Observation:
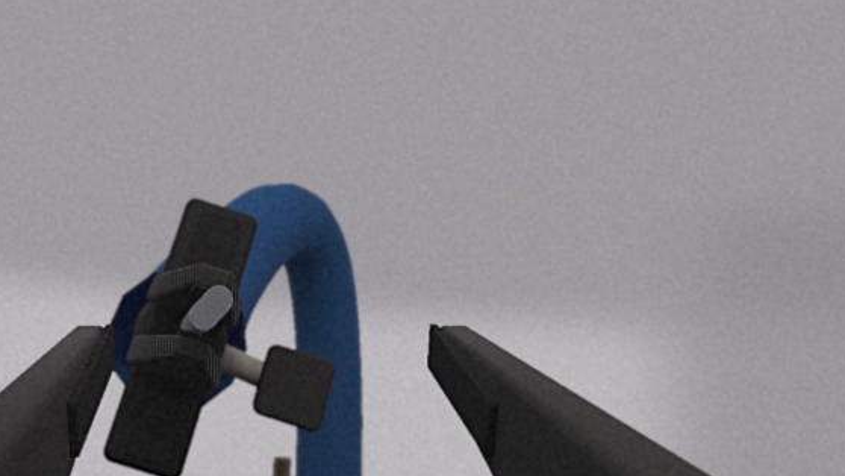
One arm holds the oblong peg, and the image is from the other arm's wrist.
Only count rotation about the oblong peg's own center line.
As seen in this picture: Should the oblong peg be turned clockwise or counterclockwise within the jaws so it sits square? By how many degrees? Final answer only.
26° counterclockwise
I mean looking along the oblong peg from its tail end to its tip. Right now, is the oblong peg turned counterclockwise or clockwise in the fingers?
counterclockwise
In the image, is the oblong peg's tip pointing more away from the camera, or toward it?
toward
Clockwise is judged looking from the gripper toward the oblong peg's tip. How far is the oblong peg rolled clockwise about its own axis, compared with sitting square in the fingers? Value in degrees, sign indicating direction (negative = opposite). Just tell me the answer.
-26
